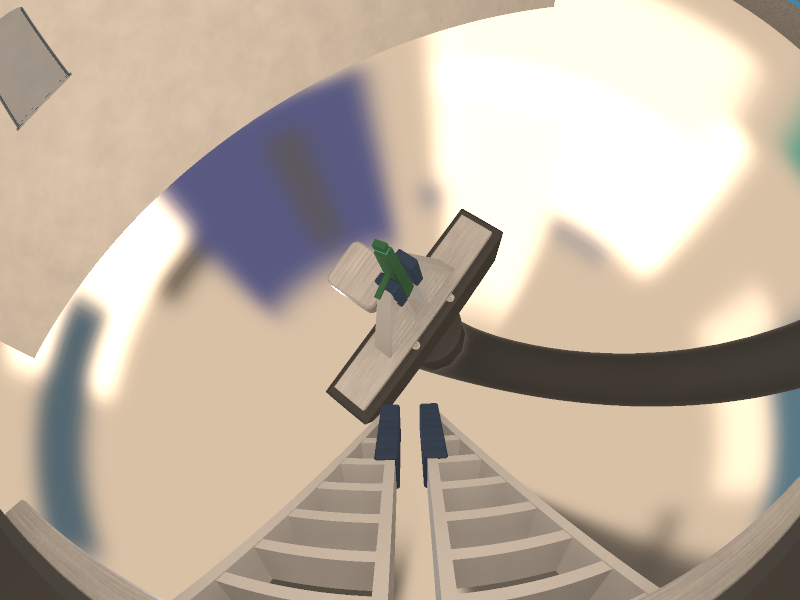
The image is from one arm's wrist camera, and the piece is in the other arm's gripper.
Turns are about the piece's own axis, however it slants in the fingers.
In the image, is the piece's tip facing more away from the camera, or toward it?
toward
